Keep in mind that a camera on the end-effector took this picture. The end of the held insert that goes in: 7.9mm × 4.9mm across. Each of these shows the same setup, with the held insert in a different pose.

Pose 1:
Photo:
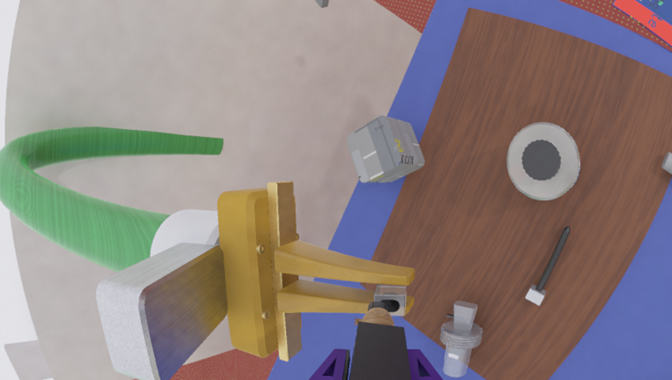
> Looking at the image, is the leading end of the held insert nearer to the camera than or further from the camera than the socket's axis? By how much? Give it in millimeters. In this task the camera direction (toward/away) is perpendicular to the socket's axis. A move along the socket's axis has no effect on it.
further, 1 mm
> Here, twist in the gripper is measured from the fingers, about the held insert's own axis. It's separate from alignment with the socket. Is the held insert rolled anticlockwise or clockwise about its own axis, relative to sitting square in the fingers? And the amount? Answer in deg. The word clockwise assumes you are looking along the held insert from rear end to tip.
clockwise, 8.8°
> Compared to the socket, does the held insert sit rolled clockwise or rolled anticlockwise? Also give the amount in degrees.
clockwise, 8.8°
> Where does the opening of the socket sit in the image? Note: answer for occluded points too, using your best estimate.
(389,305)

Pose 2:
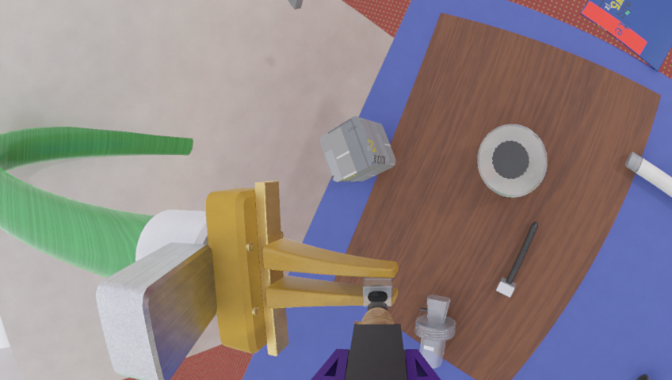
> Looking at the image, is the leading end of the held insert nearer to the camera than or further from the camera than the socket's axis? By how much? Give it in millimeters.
0 mm
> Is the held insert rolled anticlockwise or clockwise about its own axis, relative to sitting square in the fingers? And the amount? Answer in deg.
0.0°
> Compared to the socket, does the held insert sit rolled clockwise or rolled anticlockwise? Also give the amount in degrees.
0.0°
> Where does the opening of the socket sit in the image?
(377,296)

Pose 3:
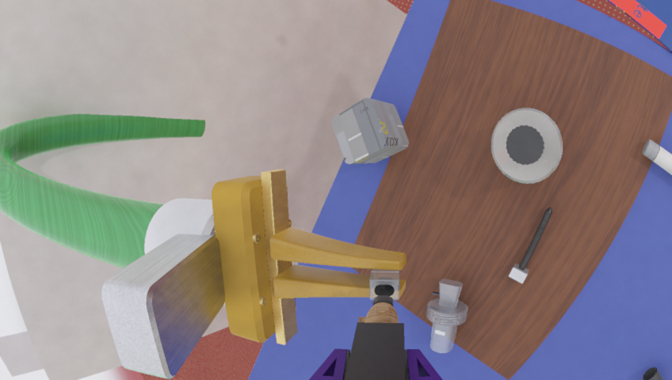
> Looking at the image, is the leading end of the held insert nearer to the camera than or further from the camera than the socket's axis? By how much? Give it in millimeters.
0 mm
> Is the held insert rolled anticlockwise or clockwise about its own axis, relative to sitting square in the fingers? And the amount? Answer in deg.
anticlockwise, 0.1°
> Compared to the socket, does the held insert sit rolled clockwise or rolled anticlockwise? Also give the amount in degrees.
0.0°
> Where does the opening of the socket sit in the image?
(384,290)

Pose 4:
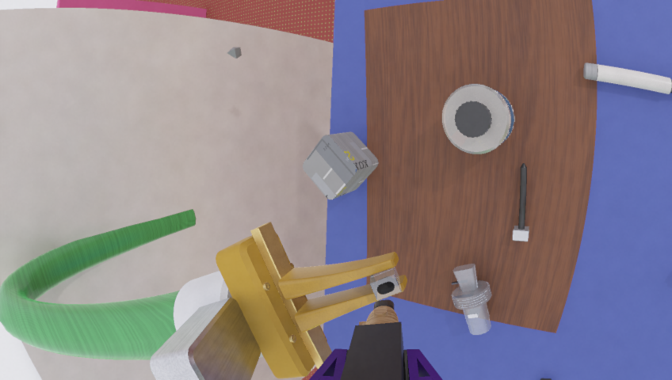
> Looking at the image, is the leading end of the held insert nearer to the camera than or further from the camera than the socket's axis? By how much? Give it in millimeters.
nearer, 3 mm
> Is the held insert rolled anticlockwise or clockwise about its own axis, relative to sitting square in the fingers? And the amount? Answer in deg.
anticlockwise, 6.8°
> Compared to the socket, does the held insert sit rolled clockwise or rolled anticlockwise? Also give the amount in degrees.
clockwise, 15.0°
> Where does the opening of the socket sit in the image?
(385,288)

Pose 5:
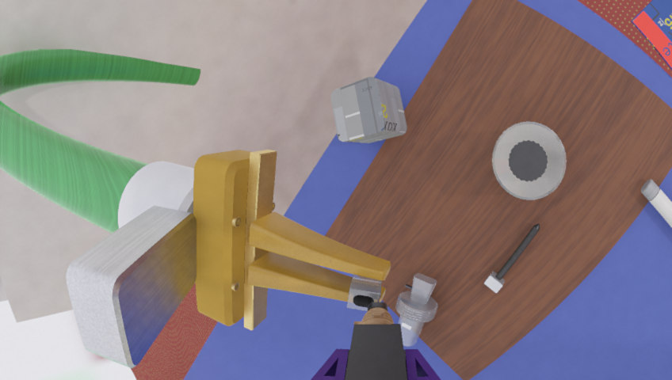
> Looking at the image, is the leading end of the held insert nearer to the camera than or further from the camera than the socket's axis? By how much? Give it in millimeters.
further, 1 mm
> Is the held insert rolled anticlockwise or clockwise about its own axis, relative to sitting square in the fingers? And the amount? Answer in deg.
anticlockwise, 0.2°
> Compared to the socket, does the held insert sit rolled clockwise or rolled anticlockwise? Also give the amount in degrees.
anticlockwise, 10.1°
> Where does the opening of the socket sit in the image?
(363,301)

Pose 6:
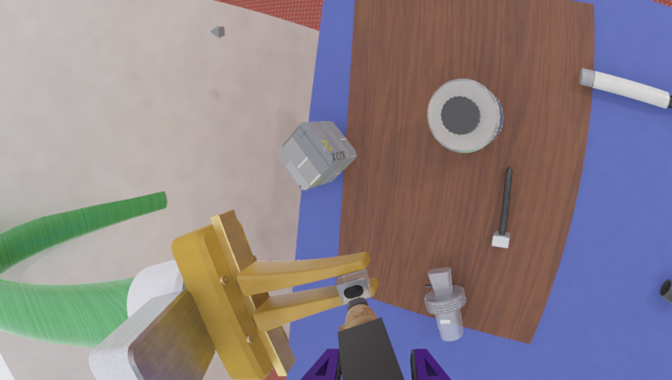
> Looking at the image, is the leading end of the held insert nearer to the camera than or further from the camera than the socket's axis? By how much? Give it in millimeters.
further, 1 mm
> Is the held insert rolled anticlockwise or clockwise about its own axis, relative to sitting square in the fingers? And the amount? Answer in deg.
anticlockwise, 17.5°
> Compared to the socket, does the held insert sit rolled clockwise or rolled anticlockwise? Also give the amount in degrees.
anticlockwise, 0.2°
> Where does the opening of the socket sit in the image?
(353,291)

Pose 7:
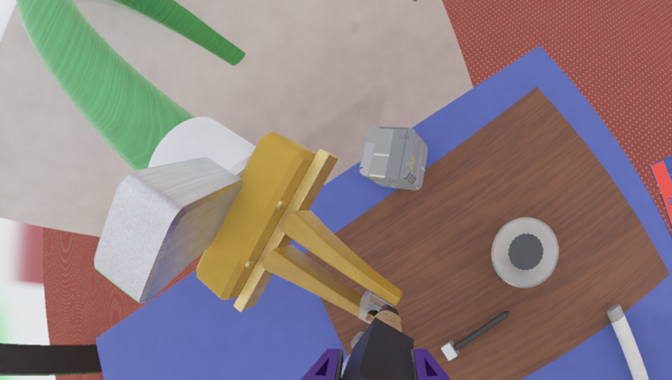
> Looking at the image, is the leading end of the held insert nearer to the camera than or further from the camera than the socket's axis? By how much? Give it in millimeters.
nearer, 7 mm
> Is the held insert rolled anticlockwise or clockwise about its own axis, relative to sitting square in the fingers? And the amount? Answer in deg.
clockwise, 31.3°
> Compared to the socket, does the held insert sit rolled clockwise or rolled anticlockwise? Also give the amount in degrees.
anticlockwise, 0.4°
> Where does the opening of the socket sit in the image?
(376,317)

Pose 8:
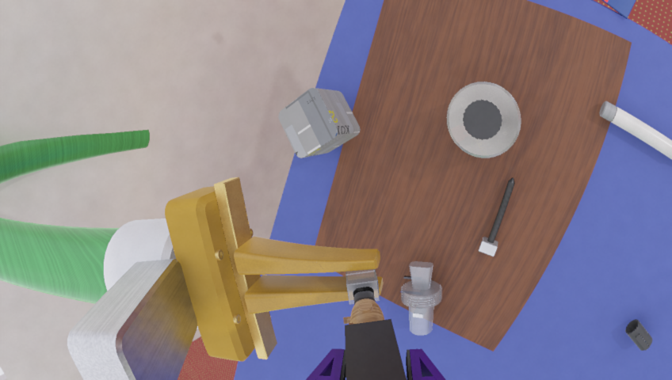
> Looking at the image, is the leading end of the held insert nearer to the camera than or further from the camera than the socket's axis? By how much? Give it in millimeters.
0 mm
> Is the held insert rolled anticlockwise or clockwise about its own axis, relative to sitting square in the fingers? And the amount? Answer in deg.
anticlockwise, 5.7°
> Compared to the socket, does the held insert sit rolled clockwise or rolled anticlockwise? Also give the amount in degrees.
0.0°
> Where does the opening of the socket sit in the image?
(363,293)
